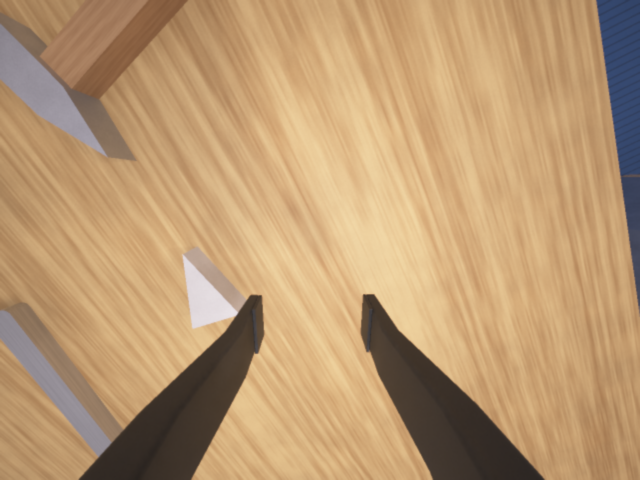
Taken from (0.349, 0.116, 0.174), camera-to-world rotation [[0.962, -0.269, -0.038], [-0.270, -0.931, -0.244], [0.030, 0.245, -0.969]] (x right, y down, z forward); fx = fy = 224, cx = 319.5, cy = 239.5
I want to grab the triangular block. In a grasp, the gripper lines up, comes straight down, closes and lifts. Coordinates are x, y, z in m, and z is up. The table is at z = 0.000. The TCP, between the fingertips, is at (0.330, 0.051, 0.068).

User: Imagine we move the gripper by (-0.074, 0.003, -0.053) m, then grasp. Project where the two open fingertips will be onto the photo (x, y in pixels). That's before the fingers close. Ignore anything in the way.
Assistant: (185, 296) and (253, 296)

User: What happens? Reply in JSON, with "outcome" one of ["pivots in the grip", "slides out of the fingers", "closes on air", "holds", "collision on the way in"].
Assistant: {"outcome": "holds"}
